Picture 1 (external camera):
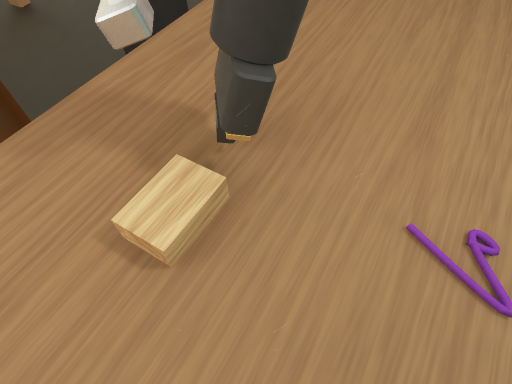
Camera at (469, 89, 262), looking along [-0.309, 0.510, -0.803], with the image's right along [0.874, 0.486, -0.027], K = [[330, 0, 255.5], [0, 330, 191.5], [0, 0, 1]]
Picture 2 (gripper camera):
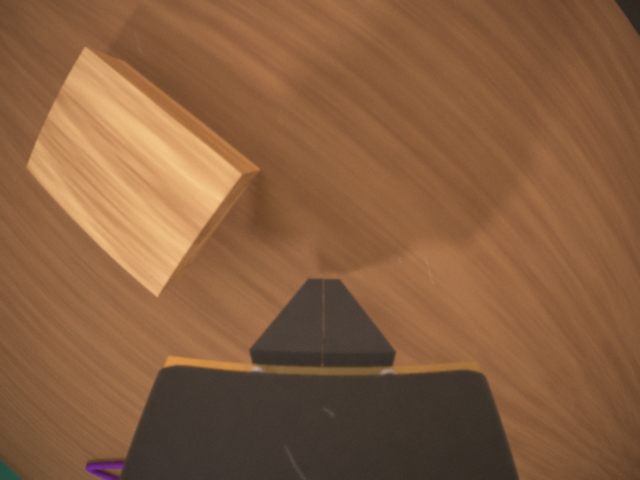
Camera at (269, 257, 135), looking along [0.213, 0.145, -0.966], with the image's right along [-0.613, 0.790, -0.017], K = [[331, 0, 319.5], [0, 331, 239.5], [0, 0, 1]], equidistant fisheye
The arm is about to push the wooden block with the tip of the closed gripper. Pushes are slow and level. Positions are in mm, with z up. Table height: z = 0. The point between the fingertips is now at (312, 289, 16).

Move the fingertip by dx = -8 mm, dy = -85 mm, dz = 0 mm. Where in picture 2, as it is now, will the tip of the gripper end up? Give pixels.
(162, 147)

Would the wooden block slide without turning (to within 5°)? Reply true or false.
false
